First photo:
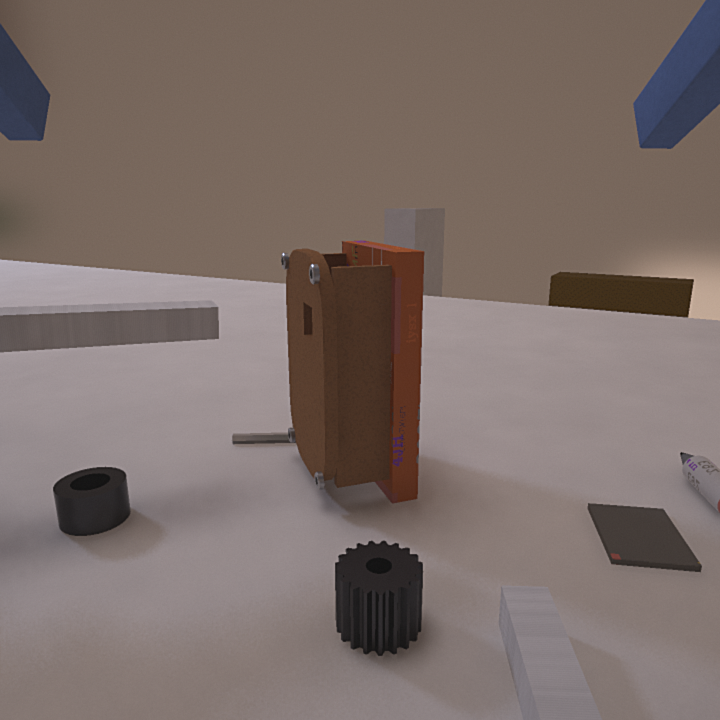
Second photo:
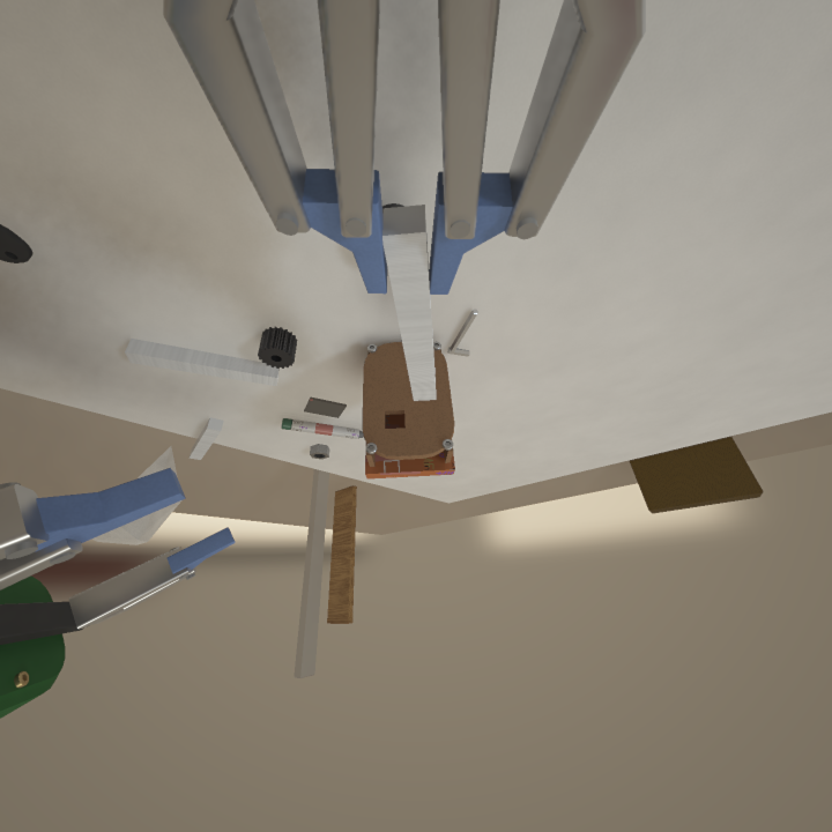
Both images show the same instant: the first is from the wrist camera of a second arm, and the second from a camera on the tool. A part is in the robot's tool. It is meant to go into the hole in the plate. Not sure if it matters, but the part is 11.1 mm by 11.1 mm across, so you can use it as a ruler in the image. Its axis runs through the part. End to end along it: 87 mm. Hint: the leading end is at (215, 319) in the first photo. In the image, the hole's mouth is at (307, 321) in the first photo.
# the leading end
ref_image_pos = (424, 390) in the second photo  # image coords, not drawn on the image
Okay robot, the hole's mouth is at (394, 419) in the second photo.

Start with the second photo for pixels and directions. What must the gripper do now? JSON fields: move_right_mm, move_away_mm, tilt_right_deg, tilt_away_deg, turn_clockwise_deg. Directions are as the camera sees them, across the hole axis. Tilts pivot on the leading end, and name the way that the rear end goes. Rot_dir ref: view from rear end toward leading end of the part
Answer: {"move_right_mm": -16.2, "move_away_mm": -0.8, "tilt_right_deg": 6, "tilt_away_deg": 3, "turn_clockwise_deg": -3}
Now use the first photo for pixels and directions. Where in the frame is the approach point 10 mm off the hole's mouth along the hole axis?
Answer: (278, 323)
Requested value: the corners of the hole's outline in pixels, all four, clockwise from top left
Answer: (303, 301), (311, 307), (312, 342), (304, 334)
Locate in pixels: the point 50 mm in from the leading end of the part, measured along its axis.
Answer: (52, 327)
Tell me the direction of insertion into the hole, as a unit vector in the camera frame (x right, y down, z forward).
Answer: [0.94, -0.09, 0.32]
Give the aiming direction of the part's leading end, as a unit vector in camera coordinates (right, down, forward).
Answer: [0.90, -0.08, 0.42]
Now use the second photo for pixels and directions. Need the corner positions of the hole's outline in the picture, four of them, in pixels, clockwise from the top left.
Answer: (384, 411), (404, 410), (405, 427), (384, 428)
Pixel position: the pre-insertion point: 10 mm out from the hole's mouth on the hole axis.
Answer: (394, 410)
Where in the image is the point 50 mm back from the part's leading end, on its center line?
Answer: (416, 320)
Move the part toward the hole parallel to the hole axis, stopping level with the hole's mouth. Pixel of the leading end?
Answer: (422, 417)
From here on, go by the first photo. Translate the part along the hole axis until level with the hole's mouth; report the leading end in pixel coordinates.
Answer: (296, 313)
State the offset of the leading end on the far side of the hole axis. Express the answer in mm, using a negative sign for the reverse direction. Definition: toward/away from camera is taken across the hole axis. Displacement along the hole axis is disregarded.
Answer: +15.9
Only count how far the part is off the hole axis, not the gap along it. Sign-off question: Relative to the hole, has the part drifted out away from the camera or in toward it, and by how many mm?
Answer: Out away from the camera, 15.9 mm
